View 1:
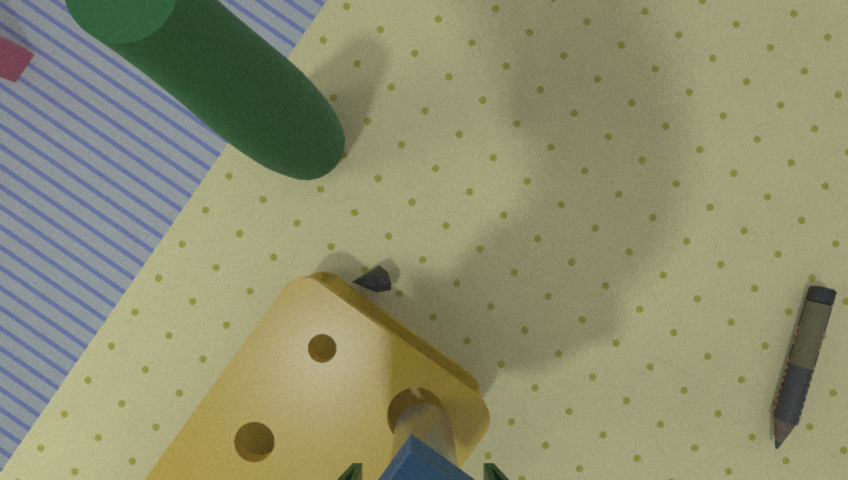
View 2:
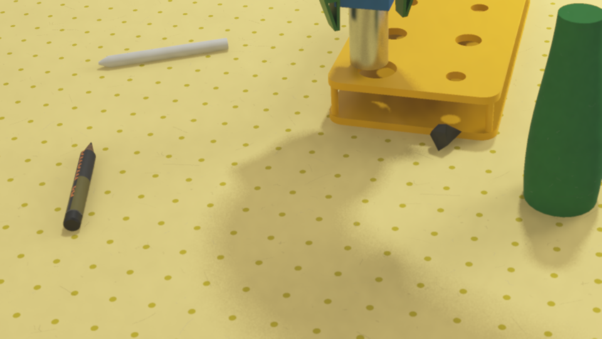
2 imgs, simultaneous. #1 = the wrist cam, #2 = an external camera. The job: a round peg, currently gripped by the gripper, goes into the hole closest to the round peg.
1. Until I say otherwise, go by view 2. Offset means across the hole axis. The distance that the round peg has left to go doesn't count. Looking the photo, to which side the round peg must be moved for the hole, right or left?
Right

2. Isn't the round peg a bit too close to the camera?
No

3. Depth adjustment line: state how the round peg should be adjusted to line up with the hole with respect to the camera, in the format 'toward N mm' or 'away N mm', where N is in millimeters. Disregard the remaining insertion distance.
toward 3 mm
